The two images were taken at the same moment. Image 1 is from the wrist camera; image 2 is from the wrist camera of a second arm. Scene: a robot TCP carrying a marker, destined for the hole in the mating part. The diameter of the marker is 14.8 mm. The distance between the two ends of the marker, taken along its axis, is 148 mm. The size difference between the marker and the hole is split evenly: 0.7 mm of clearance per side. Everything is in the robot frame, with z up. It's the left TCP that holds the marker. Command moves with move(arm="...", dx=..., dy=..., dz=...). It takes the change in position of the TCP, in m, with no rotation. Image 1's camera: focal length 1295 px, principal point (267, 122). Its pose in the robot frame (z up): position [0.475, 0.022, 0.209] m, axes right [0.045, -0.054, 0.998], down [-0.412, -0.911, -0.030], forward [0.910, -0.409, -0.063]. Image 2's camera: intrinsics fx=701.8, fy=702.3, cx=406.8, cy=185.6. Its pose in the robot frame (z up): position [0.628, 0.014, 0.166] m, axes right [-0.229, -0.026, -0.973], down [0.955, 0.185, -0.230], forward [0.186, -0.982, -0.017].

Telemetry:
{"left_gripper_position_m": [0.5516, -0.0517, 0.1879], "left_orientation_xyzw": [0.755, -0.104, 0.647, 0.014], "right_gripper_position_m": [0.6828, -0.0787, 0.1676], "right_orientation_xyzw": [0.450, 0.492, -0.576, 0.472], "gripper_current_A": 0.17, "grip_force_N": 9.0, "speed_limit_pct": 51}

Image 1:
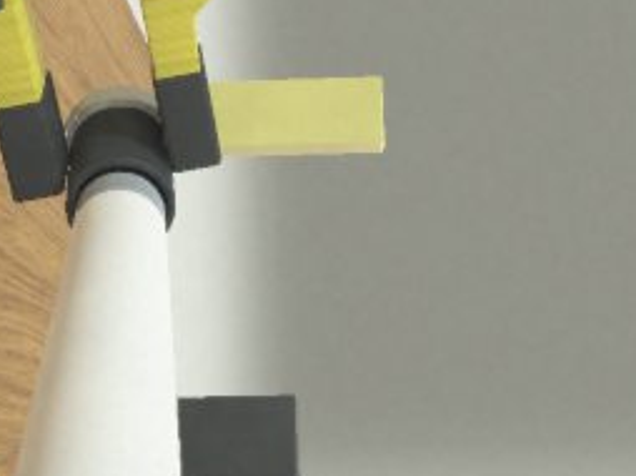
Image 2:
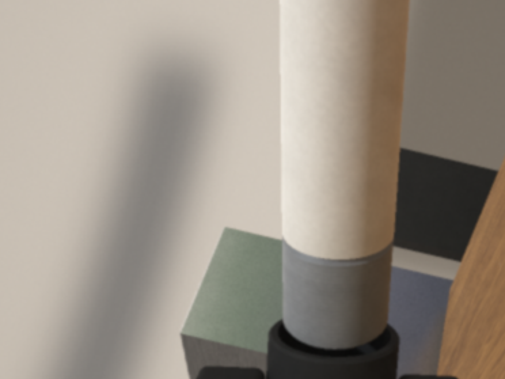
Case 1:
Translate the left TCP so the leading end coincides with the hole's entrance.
move(arm="left", dx=0.0017, dy=0.0001, dz=-0.0002)
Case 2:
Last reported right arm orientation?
[0.450, 0.492, -0.576, 0.472]
